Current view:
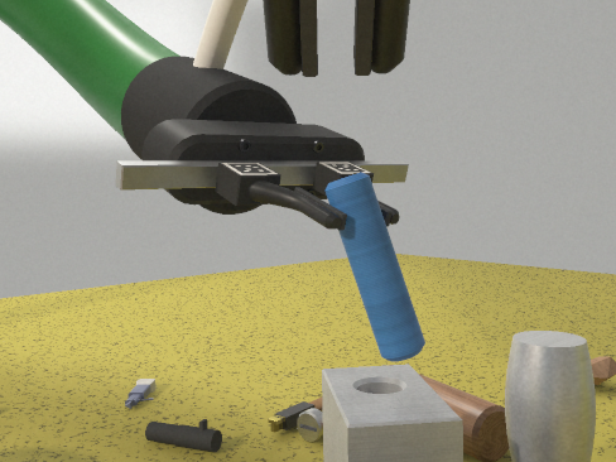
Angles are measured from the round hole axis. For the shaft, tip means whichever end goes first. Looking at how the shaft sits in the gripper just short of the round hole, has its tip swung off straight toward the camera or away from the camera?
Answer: Its tip has swung 3° away from the camera.

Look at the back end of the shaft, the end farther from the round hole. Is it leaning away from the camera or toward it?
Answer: Toward it

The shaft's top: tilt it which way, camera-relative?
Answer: Away from the camera.

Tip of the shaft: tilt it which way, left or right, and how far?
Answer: 17° to the left

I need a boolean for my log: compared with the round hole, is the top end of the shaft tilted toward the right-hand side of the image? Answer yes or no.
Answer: no

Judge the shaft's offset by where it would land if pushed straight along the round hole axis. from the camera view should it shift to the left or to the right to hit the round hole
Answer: to the left

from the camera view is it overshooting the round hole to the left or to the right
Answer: to the right

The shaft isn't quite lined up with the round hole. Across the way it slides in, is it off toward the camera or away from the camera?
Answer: toward

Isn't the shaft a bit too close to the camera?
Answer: Yes

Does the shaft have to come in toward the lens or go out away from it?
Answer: out
